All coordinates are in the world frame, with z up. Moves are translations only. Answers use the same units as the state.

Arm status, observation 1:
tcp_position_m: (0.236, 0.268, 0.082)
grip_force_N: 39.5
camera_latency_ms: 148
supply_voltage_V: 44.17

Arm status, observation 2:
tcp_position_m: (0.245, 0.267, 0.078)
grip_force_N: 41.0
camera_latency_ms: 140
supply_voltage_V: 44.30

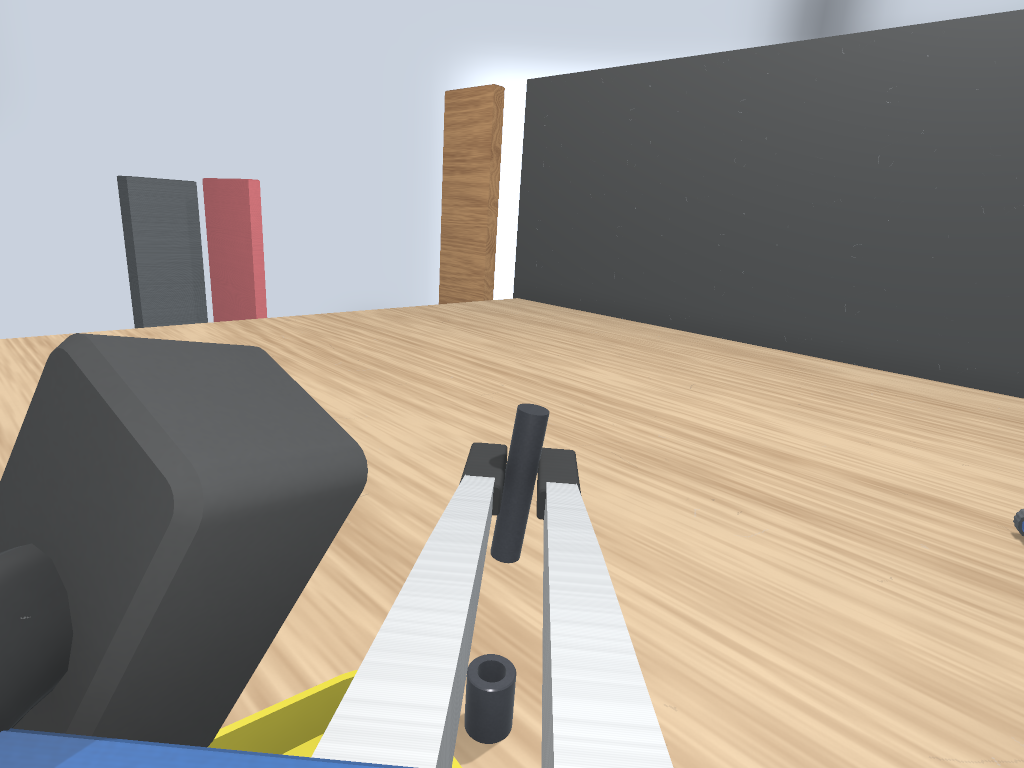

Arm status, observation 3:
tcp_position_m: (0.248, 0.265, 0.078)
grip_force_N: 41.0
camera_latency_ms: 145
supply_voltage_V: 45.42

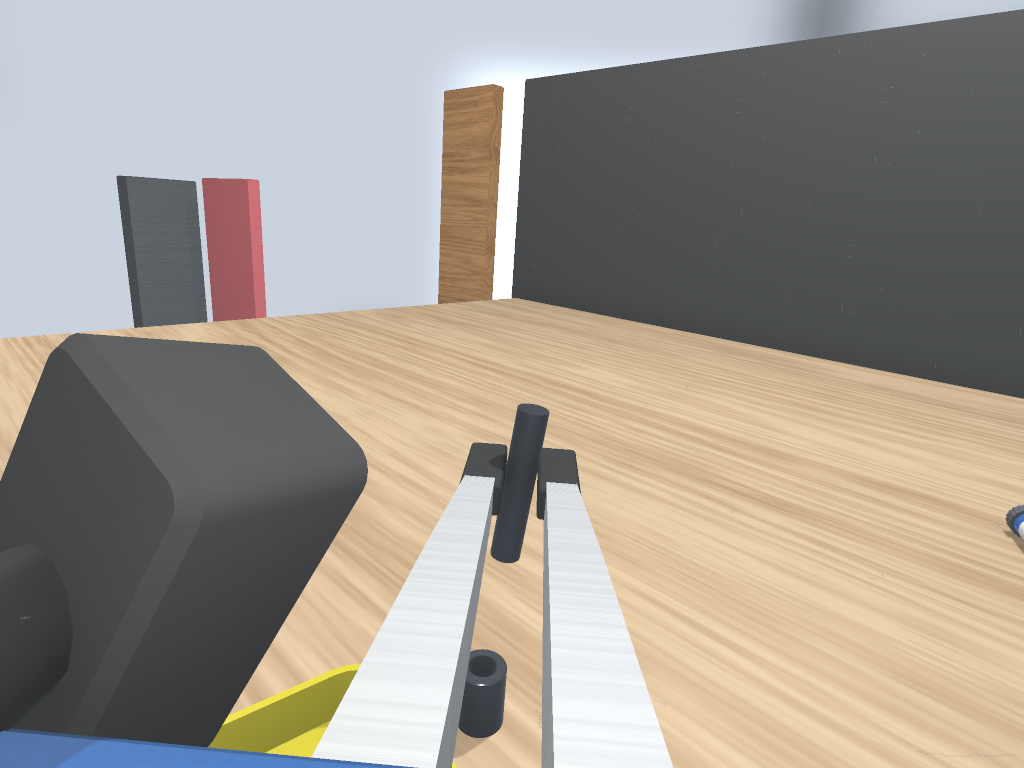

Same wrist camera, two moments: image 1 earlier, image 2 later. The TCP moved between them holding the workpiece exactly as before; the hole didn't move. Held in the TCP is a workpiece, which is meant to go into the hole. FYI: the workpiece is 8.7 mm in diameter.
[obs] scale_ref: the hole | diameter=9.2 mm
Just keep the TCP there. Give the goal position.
(0.248, 0.265, 0.078)
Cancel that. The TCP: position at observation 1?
(0.236, 0.268, 0.082)
